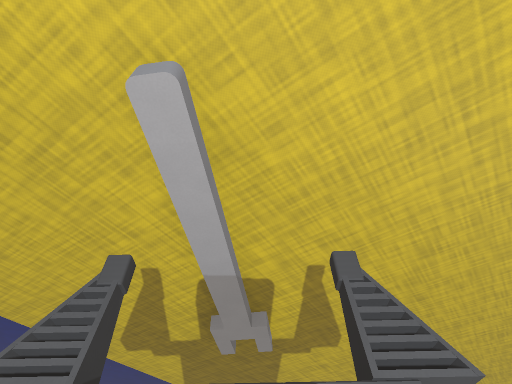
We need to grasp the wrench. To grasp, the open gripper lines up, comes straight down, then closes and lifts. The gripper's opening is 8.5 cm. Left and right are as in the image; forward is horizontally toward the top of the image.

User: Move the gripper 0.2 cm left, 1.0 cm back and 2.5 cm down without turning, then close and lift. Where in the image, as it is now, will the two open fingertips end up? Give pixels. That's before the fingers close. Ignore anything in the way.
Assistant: [148, 233] and [313, 230]

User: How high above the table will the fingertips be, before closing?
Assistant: 0.3 cm

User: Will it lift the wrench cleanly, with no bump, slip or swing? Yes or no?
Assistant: Yes

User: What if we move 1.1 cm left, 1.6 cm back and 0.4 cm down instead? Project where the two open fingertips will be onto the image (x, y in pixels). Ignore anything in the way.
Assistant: [121, 273] and [299, 270]

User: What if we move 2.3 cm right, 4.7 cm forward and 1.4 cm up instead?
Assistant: [157, 203] and [438, 198]
